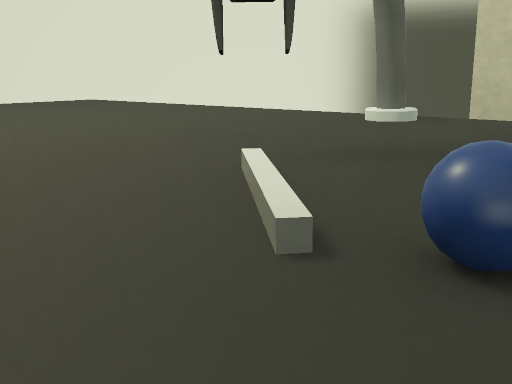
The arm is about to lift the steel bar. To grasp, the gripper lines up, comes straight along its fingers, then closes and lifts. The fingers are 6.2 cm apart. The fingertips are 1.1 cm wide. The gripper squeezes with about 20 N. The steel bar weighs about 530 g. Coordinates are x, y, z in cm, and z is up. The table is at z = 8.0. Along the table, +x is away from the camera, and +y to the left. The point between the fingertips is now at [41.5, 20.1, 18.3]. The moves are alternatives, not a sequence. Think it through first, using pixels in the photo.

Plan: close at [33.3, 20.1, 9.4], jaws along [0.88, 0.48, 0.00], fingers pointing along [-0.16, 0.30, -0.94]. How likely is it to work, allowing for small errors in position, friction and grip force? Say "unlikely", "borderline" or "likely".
Open fingertips: [240, 149] and [274, 158]
Their height above the table: 1.4 cm
Way in: clear.
The fingers overlap it by 0.5 cm from their tips.
They only catch its edge, so the first finger pushes it aside.
Answer: unlikely

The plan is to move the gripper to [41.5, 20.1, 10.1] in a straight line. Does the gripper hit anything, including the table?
Path of the gripper's tip: [254, 52] to [255, 135]
Height above the table: 10.3 cm to 2.1 cm
Nothing is in the way.
Answer: No.

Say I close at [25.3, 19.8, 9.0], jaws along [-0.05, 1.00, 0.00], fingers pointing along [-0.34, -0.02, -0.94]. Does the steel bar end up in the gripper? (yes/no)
Open fingertips: [218, 176] and [303, 174]
Their height above the table: 1.0 cm
Way in: clear.
The fingers overlap it by 0.9 cm from their tips.
Width at the pads: 1.7 cm
Once gripped, the pads press on it head-on.
Weight: about 530 g
Center of mass: [265, 184]
The pads can hold that.
Answer: yes

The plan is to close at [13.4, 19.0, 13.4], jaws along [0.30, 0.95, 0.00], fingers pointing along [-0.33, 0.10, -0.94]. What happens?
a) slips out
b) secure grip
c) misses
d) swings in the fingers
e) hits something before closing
Open fingertips: [218, 132] and [345, 135]
Their height above the table: 5.4 cm
Way in: clear.
Between the pads: nothing. They close 3.7 cm short of it.
Answer: c

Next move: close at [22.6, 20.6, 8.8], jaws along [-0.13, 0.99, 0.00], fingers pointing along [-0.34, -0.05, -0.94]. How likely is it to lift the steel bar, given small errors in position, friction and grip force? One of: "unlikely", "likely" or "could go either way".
Open fingertips: [202, 188] and [294, 184]
Their height above the table: 0.8 cm
Way in: clear.
The fingers overlap it by 1.2 cm from their tips.
Width at the pads: 1.7 cm
Once gripped, the pads press on it head-on.
Weight: about 530 g
Center of mass: [265, 184]
The pads can hold that.
Answer: likely

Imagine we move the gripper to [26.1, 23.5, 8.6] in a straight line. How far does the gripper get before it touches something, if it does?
Path of the gripper's tip: [254, 52] to [211, 179]
Height above the table: 10.3 cm to 0.6 cm
After 16.1 cm, a finger hits the steel bar at [260, 158].
Answer: About 16.1 cm

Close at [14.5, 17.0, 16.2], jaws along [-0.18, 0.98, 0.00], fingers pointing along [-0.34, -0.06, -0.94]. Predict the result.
Open fingertips: [254, 74] and [377, 72]
Their height above the table: 8.2 cm
Way in: clear.
Between the pads: nothing. They close 6.6 cm short of it.
Answer: The fingers miss it, and close on air.

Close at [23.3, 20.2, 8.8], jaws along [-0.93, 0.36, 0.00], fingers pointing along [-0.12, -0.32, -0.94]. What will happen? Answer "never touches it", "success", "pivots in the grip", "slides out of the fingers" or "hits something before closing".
Open fingertips: [236, 194] and [269, 176]
Their height above the table: 0.8 cm
Way in: a finger hits the steel bar at [260, 163].
Answer: hits something before closing
